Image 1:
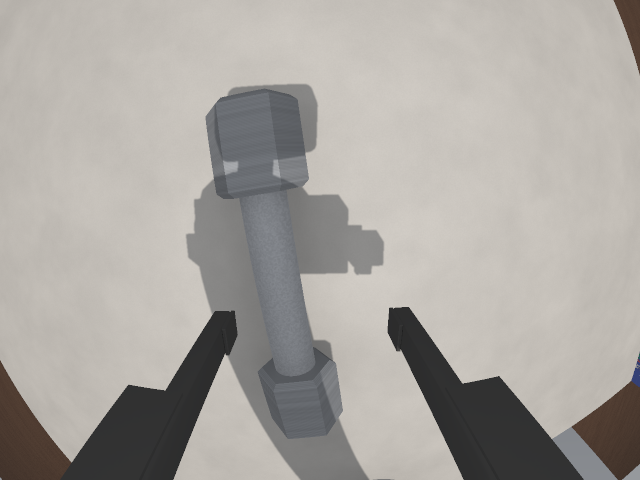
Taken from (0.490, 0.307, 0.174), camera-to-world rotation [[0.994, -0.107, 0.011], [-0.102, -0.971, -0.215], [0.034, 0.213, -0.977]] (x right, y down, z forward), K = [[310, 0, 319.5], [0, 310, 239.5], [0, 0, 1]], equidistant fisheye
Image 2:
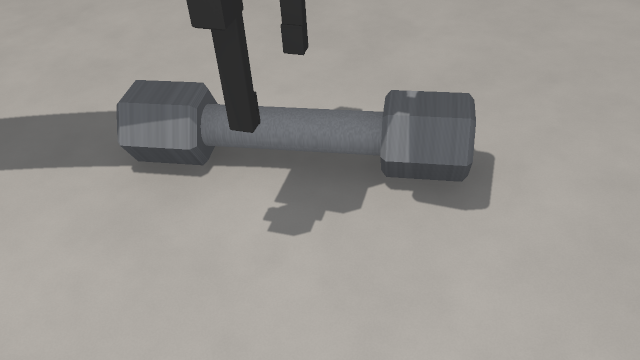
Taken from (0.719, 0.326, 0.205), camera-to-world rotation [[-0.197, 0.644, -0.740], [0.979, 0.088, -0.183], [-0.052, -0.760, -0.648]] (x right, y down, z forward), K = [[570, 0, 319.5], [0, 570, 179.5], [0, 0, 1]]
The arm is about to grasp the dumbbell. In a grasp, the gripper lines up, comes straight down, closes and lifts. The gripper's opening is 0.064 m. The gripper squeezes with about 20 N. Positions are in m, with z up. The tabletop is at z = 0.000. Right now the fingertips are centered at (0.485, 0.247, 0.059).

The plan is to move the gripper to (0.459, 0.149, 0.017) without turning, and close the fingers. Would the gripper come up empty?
Yes.
